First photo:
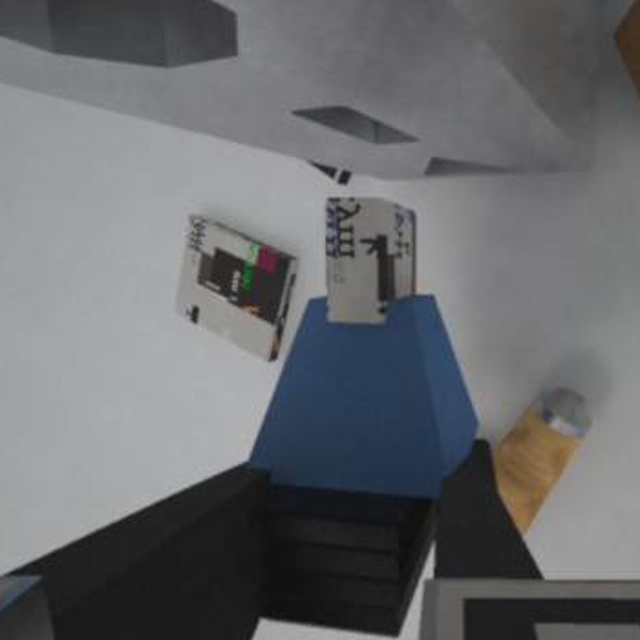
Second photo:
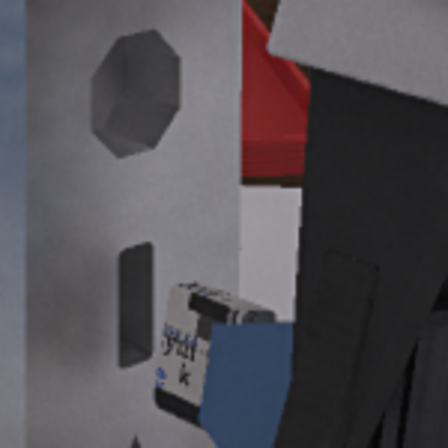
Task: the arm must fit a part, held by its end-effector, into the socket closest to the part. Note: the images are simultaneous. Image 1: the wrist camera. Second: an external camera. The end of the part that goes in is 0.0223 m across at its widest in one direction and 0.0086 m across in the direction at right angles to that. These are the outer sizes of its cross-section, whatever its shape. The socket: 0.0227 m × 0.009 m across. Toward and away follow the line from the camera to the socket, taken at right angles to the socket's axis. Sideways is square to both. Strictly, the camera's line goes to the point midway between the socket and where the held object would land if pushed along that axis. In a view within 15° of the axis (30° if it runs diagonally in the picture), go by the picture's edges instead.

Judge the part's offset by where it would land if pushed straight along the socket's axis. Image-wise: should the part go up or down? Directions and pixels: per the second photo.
Up

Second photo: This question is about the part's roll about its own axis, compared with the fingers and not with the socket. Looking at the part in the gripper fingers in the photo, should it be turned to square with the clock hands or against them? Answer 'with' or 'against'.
with

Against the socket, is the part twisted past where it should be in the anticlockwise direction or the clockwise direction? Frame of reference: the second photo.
clockwise

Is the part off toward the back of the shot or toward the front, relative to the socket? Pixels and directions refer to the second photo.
Toward the back

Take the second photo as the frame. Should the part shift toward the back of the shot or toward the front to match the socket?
Toward the front
